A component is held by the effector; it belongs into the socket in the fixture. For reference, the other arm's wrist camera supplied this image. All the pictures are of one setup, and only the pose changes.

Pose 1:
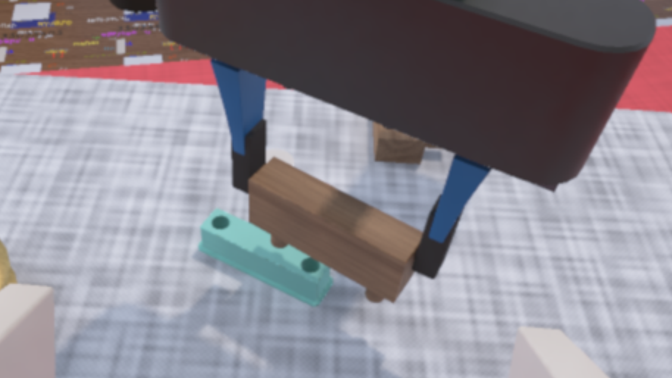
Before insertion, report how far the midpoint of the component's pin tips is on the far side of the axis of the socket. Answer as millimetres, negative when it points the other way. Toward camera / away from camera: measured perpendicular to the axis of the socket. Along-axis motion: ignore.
-17.8
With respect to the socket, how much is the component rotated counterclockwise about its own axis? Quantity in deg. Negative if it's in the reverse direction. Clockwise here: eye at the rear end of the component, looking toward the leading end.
-4
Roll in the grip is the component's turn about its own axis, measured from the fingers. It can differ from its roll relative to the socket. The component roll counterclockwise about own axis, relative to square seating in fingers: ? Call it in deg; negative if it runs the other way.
-4
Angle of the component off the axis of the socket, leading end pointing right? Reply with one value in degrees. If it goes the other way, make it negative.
-1
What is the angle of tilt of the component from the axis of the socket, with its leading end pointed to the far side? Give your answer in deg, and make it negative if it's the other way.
0
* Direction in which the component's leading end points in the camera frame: [-0.06, 0.68, 0.73]

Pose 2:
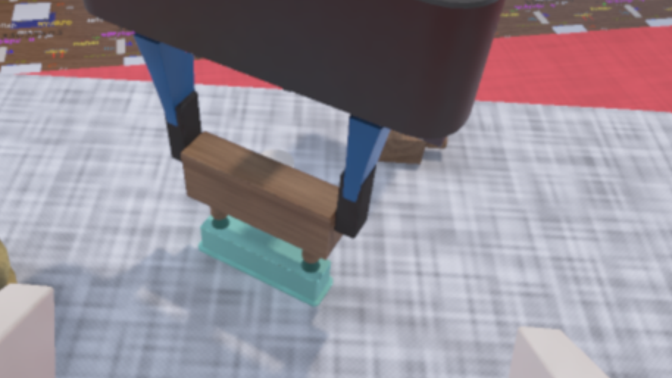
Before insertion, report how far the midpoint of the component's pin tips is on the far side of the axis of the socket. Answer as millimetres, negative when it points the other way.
-0.1
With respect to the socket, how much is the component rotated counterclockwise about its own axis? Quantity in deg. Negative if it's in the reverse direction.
0
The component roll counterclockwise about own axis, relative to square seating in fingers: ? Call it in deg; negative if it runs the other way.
0
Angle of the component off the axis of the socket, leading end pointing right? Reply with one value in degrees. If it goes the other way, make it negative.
0
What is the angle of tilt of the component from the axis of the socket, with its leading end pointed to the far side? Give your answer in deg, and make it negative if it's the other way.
0
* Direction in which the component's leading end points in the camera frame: [-0.03, 0.68, 0.74]

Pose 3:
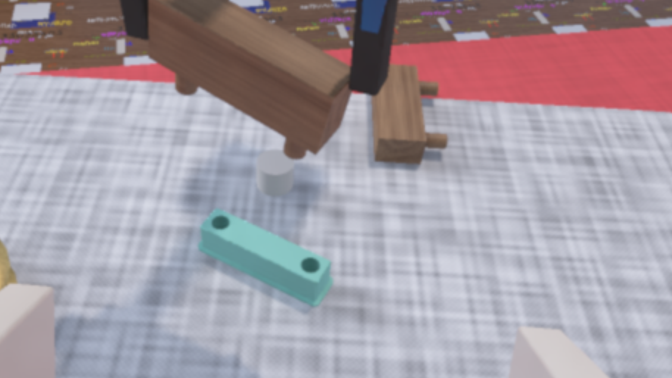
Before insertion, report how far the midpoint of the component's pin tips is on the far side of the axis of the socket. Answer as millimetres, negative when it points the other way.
-1.7
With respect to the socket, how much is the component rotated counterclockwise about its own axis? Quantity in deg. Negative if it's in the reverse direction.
-1
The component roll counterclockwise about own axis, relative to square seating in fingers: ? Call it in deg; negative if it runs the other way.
-8
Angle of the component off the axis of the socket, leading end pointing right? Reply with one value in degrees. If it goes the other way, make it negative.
-8
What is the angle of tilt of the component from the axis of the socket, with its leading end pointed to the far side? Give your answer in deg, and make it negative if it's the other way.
+6
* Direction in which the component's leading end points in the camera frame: [-0.19, 0.60, 0.78]

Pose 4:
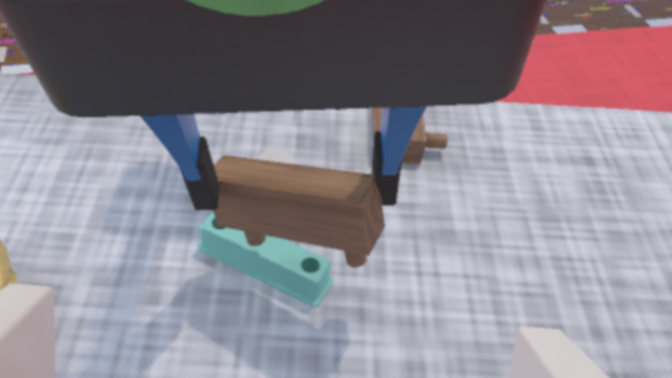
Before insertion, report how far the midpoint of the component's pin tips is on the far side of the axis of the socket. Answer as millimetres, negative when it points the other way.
-14.8
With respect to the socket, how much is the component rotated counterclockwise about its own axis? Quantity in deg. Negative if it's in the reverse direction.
+3
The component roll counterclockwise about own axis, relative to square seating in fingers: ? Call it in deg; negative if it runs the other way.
-25
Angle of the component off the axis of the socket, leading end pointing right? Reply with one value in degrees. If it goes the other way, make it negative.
+14
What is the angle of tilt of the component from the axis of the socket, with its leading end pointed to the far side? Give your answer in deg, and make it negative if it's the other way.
-9
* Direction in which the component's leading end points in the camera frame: [0.19, 0.77, 0.61]
